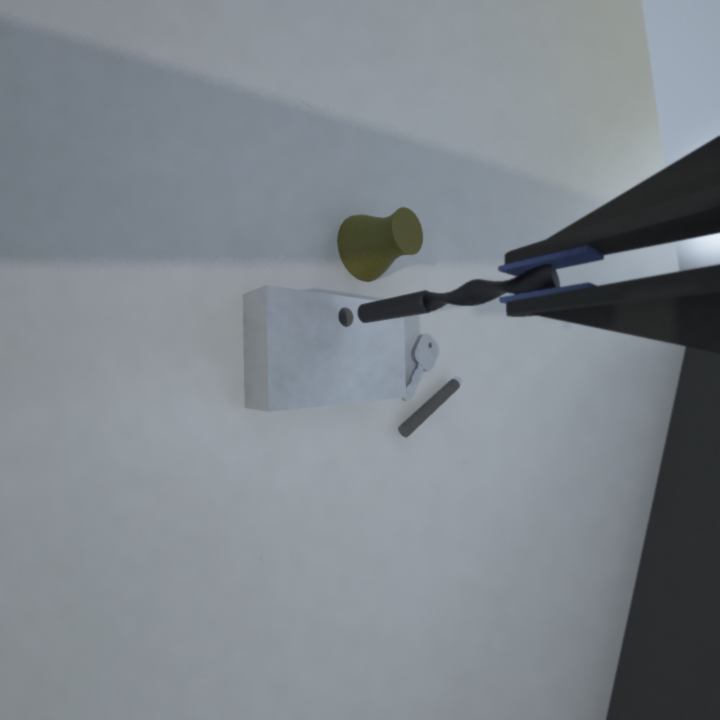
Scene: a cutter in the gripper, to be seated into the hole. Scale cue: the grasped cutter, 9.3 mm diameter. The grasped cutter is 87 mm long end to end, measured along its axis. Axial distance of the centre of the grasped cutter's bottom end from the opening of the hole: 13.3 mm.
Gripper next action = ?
It's lined up and straight, so push it straight in.
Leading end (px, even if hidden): [363, 313]
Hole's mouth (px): [346, 317]
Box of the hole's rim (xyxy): [338, 307, 353, 326]
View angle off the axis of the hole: 39.9°
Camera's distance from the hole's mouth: 18.7 cm
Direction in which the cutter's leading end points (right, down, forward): [-0.66, 0.03, 0.75]
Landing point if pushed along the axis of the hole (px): [346, 317]
